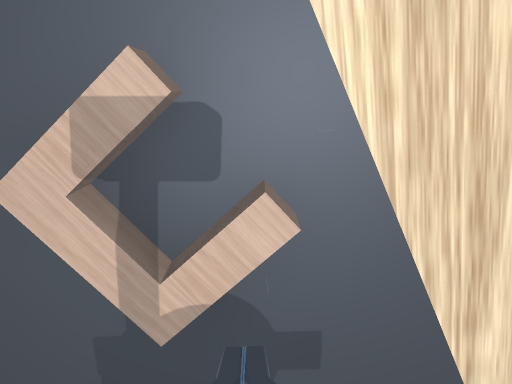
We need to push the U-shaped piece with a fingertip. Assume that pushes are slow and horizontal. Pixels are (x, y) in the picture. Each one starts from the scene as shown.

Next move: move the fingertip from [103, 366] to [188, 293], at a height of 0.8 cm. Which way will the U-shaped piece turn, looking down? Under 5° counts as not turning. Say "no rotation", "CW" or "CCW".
CCW

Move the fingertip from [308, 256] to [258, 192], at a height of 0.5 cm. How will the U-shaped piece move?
It slides, and turns counterclockwise by about 20° (seen from above).

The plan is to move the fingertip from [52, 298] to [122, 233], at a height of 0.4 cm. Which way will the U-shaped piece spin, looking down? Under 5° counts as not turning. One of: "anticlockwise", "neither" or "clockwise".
neither

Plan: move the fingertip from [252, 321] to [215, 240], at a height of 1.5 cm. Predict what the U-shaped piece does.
It slides, and turns counterclockwise by about 10° (seen from above).

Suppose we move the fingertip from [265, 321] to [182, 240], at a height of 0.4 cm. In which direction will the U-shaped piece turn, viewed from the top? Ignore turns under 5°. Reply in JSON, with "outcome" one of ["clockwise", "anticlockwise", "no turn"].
{"outcome": "no turn"}

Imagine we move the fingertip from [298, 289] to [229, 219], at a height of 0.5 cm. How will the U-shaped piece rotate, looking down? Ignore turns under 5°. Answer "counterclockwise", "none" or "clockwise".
counterclockwise

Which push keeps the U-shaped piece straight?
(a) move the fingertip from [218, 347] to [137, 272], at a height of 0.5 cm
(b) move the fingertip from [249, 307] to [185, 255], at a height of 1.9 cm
(b)
